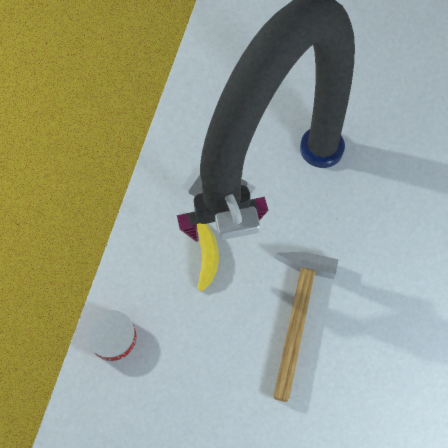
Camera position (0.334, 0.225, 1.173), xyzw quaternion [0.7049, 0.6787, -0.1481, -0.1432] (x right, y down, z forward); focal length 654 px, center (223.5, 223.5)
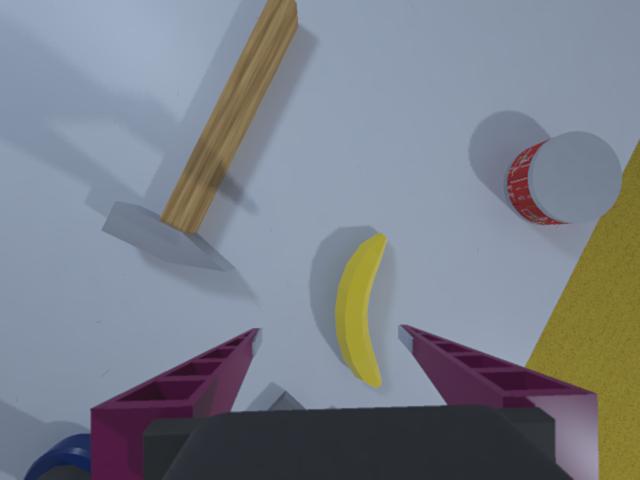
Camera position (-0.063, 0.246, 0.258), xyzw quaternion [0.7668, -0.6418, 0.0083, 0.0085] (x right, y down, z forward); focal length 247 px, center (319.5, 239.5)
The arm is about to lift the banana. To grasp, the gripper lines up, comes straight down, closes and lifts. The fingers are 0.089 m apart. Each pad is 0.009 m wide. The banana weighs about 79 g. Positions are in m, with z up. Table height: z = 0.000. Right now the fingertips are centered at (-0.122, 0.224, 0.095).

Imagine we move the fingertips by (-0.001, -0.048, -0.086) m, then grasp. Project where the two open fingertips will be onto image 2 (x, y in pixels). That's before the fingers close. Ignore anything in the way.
(327, 310) and (414, 309)

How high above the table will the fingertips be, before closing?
0.009 m

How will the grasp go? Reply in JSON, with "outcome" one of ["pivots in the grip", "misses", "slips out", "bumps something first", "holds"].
{"outcome": "holds"}
